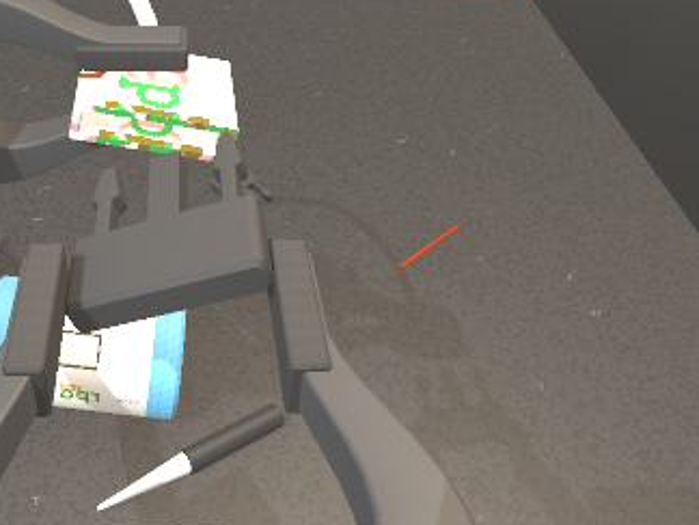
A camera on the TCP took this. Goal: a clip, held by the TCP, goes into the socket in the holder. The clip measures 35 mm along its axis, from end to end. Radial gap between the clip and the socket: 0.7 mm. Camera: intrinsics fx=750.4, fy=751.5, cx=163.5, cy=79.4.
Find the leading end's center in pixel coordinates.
(169, 160)

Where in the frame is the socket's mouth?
(153, 133)

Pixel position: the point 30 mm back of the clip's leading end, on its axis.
(167, 278)

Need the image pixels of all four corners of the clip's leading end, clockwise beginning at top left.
(100, 170), (231, 132), (238, 151), (110, 187)

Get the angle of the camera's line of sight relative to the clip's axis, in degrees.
40°

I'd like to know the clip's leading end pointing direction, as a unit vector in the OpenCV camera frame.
[0.02, -0.56, 0.83]

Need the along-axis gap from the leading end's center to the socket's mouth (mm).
11.8 mm

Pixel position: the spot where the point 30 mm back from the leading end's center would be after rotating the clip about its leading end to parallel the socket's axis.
(169, 274)

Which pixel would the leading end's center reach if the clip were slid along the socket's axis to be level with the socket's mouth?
(168, 125)

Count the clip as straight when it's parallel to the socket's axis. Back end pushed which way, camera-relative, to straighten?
Toward the camera.

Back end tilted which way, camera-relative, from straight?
Away from the camera.

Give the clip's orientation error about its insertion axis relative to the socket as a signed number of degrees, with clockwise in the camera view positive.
-32°

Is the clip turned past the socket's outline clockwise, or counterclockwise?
counterclockwise

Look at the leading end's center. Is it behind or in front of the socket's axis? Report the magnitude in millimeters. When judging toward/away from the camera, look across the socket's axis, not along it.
In front, 2.2 mm

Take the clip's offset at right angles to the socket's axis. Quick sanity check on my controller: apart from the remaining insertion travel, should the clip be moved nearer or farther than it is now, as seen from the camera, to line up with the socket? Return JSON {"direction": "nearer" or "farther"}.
{"direction": "farther"}

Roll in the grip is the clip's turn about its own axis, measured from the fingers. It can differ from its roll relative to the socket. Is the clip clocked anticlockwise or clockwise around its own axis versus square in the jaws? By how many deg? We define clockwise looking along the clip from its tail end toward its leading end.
Anticlockwise, 19°

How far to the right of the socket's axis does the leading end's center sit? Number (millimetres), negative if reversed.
3.3

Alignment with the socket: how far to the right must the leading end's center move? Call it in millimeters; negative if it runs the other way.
-3.3
